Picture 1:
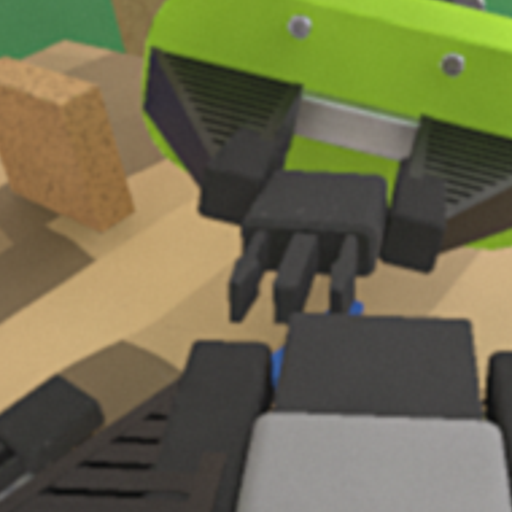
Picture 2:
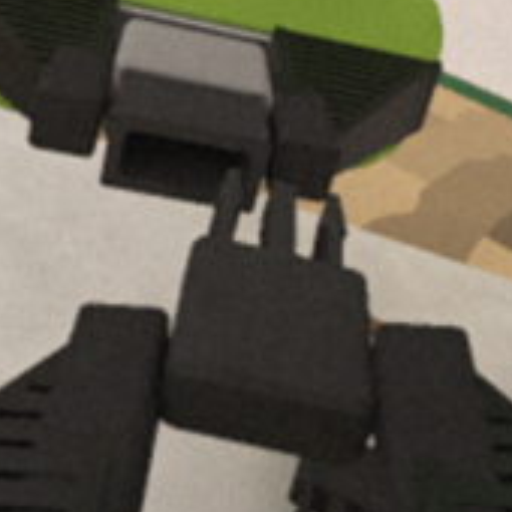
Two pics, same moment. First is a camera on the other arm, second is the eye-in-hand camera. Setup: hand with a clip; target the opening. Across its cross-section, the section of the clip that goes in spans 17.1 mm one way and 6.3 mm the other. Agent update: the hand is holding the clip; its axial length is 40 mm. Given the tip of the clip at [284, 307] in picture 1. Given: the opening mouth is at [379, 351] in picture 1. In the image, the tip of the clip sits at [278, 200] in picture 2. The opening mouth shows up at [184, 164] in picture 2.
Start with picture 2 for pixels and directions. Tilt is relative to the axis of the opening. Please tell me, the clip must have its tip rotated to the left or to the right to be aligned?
To the left.
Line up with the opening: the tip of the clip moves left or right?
left
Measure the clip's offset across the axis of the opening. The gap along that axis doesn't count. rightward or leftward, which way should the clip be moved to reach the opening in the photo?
leftward
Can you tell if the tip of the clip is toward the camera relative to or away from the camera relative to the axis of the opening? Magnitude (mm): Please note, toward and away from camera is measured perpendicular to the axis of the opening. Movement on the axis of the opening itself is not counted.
away, 2.7 mm
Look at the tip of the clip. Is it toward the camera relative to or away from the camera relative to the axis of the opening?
away
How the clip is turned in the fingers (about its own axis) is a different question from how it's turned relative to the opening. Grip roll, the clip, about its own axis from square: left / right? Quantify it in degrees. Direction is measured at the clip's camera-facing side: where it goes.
right, 12 deg
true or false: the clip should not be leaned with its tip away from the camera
false
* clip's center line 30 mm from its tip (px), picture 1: [320, 216]
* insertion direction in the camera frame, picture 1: [-0.05, 0.50, -0.86]
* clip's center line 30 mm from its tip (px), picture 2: [270, 354]
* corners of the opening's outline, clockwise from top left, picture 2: [125, 128], [253, 153], [241, 198], [116, 174]
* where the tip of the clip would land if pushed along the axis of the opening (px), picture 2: [275, 176]
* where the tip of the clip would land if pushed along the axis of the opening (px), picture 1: [277, 343]
